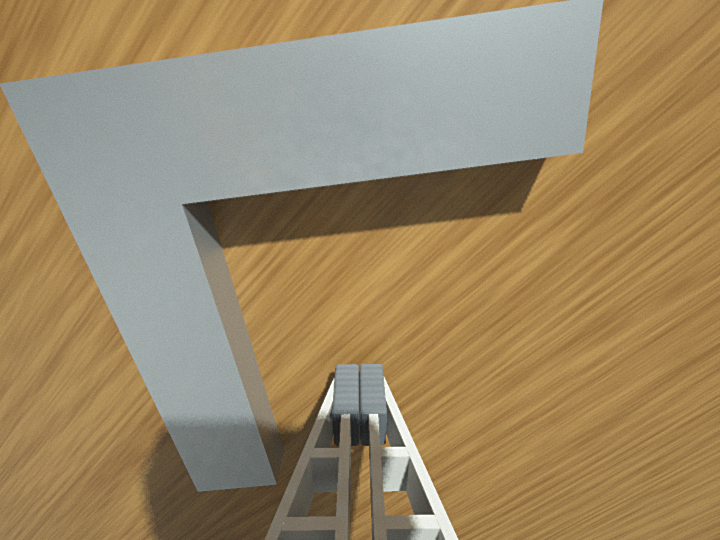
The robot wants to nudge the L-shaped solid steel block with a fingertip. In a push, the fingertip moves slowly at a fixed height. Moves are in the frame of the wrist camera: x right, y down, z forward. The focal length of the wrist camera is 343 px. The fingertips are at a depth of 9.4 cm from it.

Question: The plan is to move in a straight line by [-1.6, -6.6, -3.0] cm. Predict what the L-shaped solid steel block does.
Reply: It slides, and turns counterclockwise by about 10° (seen from above).

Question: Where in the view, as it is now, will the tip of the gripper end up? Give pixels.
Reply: [271, 76]

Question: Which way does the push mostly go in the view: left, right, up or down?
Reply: up

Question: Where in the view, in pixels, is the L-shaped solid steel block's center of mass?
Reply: [251, 248]

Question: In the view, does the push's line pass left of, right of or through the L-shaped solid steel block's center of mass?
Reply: Right of it
